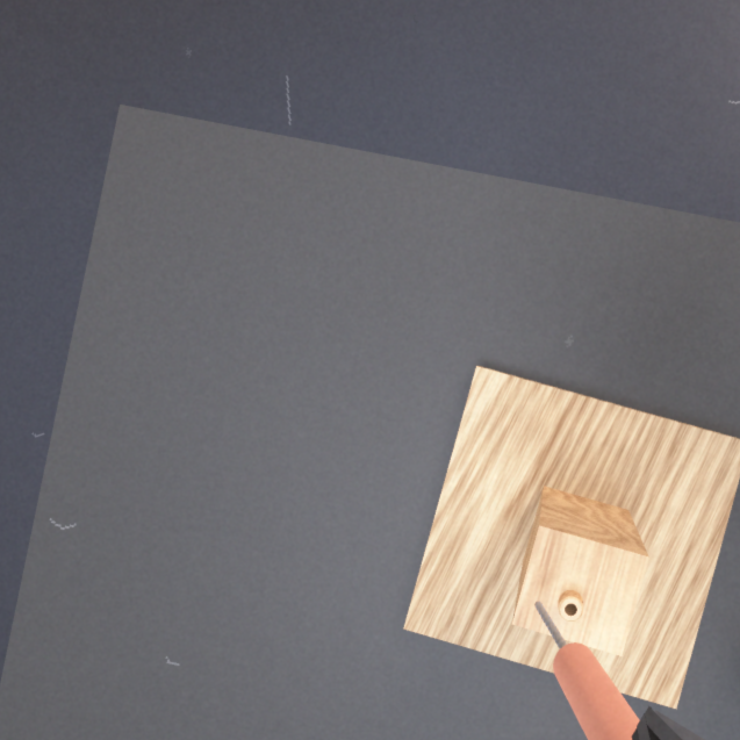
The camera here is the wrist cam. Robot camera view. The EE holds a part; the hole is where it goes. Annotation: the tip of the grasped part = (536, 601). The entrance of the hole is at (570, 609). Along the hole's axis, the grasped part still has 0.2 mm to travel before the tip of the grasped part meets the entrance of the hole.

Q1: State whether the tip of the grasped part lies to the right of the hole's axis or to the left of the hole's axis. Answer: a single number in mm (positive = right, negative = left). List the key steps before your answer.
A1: Tip at (536, 601), hole at (570, 609)
Gap along the axis ≈ 0.2 mm
Pushed straight in, it lands at (536, 601)
Its miss has a component of 34.7 px left
Scale that way ≈ 4.13 px/mm
Offset = 34.7 / 4.13 = 8.4 mm
Answer: -8.4
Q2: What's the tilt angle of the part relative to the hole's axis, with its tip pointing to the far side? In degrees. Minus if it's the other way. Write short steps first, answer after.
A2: Tip at (536, 601)
50 mm back along its center line: (585, 683)
If it were straight, that would be at (527, 702)
The difference has a component of 18.1 px to the near side
At about 5.81 px/mm, that's 18.1 / 5.81 = 3.1 mm
Its back end leans asin(3.1 / 50) = 4° that way, so its tip points to the far side
Answer: 4
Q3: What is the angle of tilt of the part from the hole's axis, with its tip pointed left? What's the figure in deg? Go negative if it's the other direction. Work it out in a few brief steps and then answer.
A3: Tip at (536, 601)
50 mm back along its center line: (585, 683)
If it were straight, that would be at (527, 702)
The difference has a component of 57.6 px right
At about 5.76 px/mm, that's 57.6 / 5.76 = 10.0 mm
Its back end leans asin(10.0 / 50) = 12° that way, so its tip points left
Answer: 12
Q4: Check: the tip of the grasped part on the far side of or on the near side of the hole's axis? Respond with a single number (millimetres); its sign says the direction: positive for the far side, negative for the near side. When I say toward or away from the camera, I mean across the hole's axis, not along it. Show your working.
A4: Tip at (536, 601), hole at (570, 609)
Gap along the axis ≈ 0.2 mm
Pushed straight in, it lands at (536, 601)
Its miss has a component of 7.0 px to the near side
Scale that way ≈ 4.15 px/mm
Offset = 7.0 / 4.15 = 1.7 mm
Answer: -1.7
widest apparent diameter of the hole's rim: 13 px
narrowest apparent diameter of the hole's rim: 12 px
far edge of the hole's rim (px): (570, 615)
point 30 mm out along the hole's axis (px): (573, 663)
